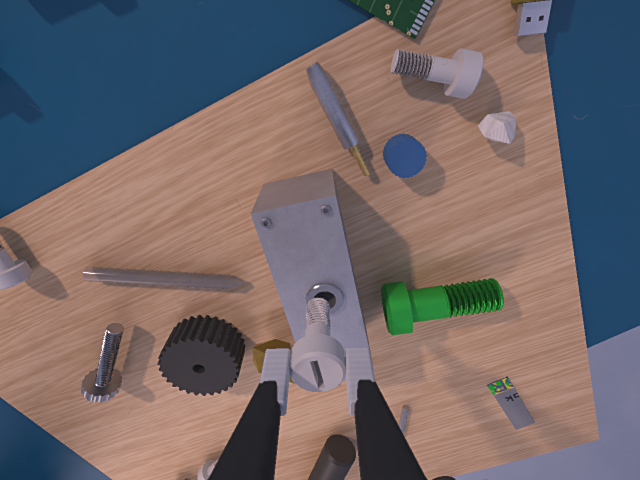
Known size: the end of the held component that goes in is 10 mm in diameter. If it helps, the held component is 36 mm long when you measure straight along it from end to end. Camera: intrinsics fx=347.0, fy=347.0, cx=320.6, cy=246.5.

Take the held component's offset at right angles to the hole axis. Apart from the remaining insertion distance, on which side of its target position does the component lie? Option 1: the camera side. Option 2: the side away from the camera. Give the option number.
1
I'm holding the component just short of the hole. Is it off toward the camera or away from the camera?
It's off toward the camera.
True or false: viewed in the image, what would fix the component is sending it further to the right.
True
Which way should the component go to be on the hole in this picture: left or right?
right
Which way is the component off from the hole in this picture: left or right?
left
